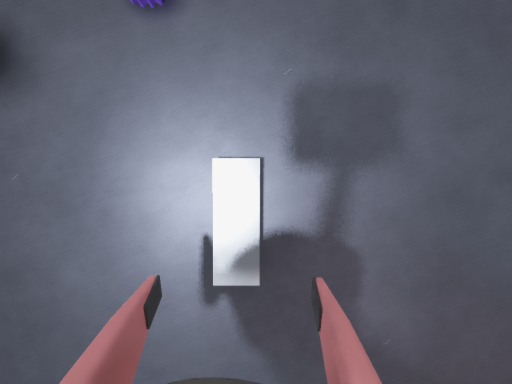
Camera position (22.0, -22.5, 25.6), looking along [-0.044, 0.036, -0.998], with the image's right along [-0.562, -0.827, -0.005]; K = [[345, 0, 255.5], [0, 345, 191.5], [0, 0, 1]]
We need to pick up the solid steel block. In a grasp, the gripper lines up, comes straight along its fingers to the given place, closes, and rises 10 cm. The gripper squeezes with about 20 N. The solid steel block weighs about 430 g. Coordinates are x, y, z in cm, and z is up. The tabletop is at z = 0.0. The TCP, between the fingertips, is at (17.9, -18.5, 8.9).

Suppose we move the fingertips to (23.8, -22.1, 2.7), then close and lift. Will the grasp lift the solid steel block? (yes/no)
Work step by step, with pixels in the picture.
Open fingertips: (181, 152) and (293, 153)
Their height above the table: 2.7 cm
Way in: clear.
Between the pads: nothing. They close 0.6 cm short of it.
Answer: no

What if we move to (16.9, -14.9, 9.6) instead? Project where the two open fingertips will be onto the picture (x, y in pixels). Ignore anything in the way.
(108, 348) and (263, 351)

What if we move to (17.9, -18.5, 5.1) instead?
(178, 264) and (301, 266)

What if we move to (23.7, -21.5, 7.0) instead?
(155, 154) and (293, 155)

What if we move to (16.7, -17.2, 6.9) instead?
(165, 304) and (298, 306)

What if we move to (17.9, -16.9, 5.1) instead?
(158, 278) and (280, 280)

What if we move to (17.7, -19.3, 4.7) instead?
(192, 258) and (313, 259)

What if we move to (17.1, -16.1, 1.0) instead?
(172, 276) and (273, 277)

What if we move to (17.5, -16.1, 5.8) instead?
(147, 295) and (273, 296)
